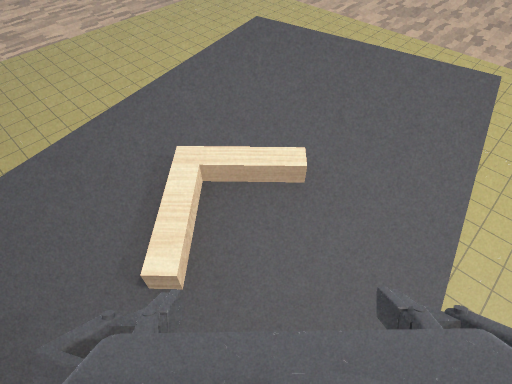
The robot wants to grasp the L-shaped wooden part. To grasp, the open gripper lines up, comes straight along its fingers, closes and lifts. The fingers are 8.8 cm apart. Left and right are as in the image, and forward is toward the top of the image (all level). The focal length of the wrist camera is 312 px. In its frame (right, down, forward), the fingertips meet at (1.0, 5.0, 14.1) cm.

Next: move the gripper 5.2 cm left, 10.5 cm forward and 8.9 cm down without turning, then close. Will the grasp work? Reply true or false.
false

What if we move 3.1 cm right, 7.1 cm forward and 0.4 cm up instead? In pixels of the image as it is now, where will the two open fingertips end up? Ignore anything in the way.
(251, 182) and (400, 179)

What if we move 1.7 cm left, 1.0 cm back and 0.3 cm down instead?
(140, 330) and (340, 327)

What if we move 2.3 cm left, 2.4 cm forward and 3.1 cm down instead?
(158, 283) and (311, 280)

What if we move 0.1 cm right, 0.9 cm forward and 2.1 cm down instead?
(195, 301) and (362, 299)

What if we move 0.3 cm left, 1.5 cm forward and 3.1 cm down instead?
(190, 298) and (347, 296)

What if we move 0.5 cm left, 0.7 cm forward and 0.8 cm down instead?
(177, 296) and (357, 294)

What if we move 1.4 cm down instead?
(187, 315) and (367, 312)
